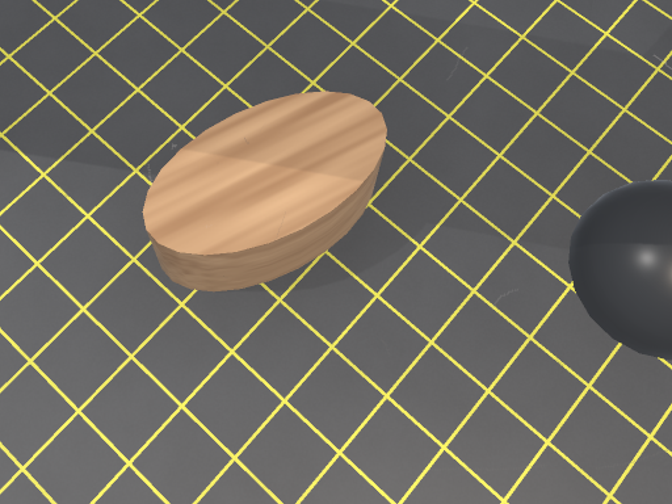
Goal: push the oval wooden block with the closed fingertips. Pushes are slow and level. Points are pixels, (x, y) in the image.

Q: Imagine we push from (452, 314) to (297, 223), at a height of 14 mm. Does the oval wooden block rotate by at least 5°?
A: No.
